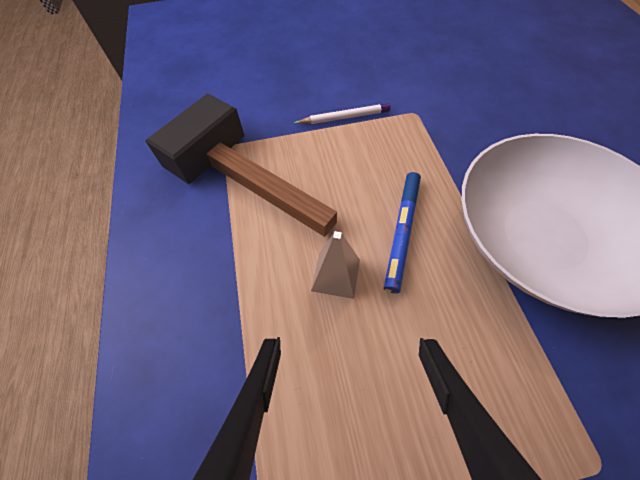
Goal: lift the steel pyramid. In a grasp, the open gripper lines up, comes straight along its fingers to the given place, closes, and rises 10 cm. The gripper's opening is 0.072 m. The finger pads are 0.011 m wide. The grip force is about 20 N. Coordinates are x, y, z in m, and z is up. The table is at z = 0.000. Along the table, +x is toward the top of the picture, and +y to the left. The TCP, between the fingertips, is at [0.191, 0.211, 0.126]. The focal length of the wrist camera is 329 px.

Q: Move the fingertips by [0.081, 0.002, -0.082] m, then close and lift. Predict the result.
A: It slips out as the fingers close.
